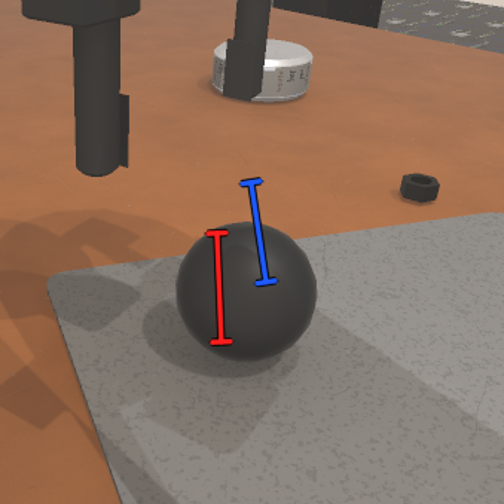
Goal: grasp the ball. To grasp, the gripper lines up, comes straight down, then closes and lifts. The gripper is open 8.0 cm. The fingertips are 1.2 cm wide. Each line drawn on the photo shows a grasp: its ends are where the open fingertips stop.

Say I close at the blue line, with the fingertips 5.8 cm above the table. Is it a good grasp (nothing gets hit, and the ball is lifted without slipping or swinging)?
No
